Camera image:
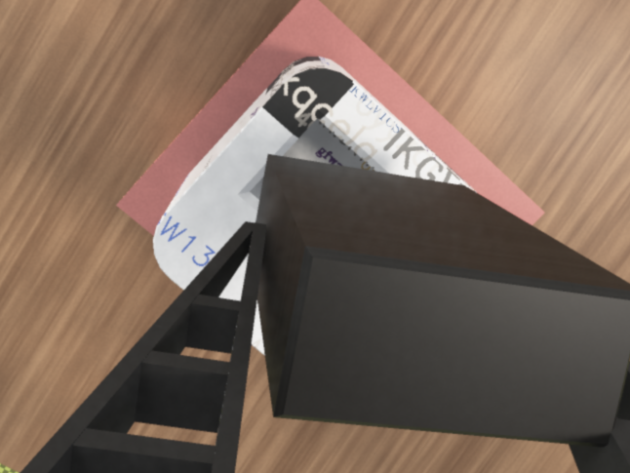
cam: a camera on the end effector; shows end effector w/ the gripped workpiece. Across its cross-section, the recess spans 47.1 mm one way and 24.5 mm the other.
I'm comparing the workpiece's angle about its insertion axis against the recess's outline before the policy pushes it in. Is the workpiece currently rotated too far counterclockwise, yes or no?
Yes.
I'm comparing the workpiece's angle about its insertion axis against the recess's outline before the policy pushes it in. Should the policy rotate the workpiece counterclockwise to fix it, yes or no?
No.
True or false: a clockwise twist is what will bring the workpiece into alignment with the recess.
True
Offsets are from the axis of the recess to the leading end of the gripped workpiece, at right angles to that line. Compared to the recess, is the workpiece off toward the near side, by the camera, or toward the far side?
Toward the near side, 8 mm.
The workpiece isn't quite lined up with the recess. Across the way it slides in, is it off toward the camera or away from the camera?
toward
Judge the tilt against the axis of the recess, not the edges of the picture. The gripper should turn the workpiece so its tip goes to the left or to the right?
So the tip goes to the right.
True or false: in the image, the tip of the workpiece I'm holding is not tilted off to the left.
False
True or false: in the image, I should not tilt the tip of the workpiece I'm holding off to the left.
True
